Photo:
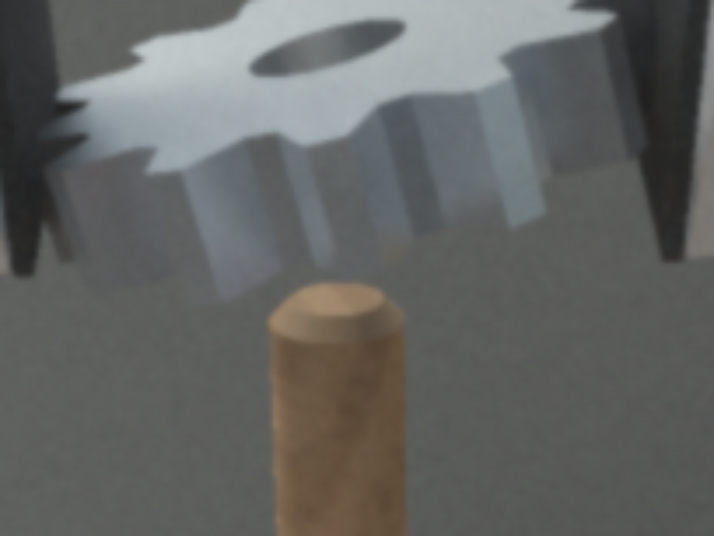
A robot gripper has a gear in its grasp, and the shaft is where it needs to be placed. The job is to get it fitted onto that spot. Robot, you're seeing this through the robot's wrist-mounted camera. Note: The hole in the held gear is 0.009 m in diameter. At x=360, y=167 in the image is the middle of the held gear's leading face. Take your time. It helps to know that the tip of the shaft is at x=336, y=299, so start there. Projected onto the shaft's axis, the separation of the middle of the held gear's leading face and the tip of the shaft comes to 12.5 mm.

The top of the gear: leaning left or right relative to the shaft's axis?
Left
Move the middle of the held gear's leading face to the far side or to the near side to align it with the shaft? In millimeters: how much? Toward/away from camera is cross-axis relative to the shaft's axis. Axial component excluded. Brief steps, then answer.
Lower end at x=360, y=167, shaft at x=336, y=299
Gap along the axis ≈ 12.5 mm
Pushed straight on, it lands at x=364, y=372
Its miss has a component of 74.3 px to the near side
Scale that way ≈ 6.04 px/mm
Offset = 74.3 / 6.04 = 12.3 mm
=> Far side, 12.3 mm
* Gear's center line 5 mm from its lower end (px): x=337, y=83
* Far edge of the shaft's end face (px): x=336, y=283
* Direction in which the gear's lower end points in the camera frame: [0.26, 0.89, 0.36]
